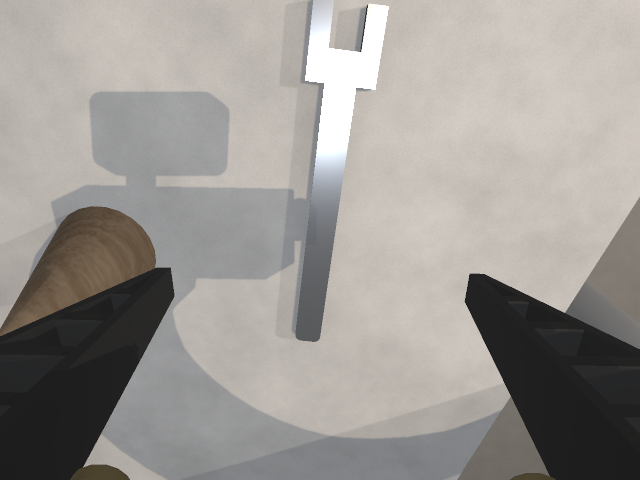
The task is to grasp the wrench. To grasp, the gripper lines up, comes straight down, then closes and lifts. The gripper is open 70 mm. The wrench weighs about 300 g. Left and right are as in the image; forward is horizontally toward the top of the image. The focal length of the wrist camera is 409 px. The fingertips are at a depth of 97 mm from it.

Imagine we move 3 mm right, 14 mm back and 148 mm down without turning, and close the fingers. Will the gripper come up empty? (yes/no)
no
